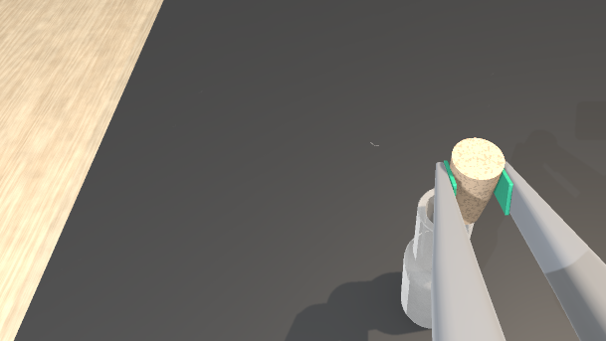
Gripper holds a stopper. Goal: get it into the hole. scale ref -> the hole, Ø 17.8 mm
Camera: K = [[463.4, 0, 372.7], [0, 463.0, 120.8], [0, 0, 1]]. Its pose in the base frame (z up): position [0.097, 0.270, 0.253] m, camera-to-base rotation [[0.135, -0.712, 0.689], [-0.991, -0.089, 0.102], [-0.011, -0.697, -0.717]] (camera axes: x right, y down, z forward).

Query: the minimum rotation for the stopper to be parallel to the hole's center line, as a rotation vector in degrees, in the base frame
[-2, 2, 0]
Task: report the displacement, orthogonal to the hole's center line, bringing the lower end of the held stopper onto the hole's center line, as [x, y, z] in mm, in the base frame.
[3.9, 5.8, 0.0]
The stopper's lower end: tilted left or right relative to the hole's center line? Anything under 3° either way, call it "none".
none
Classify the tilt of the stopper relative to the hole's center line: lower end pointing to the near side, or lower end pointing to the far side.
far side
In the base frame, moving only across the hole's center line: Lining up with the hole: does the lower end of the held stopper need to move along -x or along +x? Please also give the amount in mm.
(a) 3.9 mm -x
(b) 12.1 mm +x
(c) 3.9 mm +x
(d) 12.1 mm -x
c
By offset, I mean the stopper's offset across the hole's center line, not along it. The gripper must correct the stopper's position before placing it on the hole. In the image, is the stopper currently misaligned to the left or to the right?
To the right
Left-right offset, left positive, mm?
-6.3 mm
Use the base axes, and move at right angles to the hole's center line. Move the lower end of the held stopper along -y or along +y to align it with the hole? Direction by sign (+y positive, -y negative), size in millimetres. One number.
+5.8
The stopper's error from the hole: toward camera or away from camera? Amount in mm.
Toward camera, 2.9 mm.
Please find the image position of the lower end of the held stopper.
[462, 209]
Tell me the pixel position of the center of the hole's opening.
[446, 210]
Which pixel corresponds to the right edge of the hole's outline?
[467, 215]
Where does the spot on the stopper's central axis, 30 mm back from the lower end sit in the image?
[476, 164]
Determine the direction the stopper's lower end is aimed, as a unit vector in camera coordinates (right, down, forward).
[-0.01, 0.67, 0.74]
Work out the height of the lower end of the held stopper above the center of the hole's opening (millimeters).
7.5 mm
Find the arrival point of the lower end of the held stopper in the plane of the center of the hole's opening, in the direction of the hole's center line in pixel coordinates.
[460, 219]
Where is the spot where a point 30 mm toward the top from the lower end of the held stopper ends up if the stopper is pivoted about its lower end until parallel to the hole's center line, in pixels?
[473, 161]
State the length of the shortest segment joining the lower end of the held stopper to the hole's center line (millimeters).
7.0 mm
